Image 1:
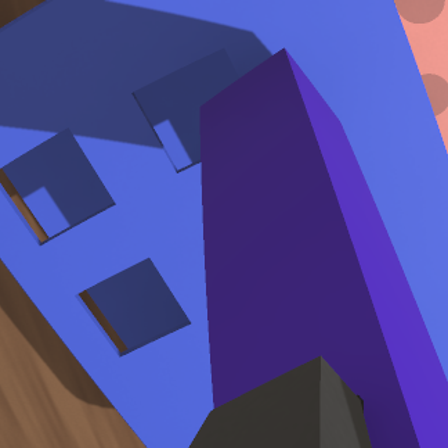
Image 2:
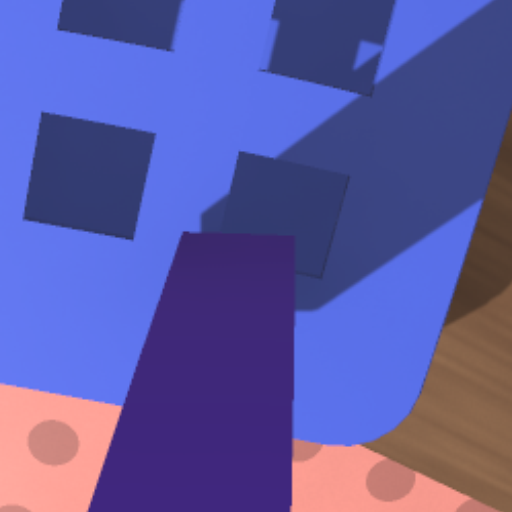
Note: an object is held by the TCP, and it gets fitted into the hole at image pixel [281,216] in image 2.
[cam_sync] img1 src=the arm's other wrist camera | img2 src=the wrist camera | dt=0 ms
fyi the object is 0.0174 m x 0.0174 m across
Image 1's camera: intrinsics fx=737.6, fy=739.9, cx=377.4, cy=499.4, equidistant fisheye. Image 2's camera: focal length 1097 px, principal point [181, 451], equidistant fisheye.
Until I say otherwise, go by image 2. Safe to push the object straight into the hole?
Not yet. Swing the object's rear end 5 degrees to the right and 2 degrees further from the camera, pivoting on its leading end. Roll it 12 degrees clockwise, as seen from its rear end. Move the object 9.1 mm to the right and 8.6 mm nearer to the camera. Then guide it straight in.
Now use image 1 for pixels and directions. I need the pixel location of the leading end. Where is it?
[271, 113]
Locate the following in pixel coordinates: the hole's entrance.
[199, 112]
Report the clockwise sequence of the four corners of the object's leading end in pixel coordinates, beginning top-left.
[199, 106], [284, 47], [340, 121], [259, 174]
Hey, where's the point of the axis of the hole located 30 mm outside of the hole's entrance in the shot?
[190, 172]
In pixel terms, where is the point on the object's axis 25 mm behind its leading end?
[286, 176]
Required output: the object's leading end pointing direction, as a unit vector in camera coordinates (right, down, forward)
[-0.20, -0.78, 0.59]
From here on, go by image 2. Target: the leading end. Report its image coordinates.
[237, 286]
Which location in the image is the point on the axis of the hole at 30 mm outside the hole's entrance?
[300, 280]
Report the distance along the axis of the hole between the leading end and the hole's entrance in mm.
4.1 mm
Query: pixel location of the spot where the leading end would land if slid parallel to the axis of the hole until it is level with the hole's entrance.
[236, 277]
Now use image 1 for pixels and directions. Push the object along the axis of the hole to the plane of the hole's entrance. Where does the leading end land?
[270, 106]
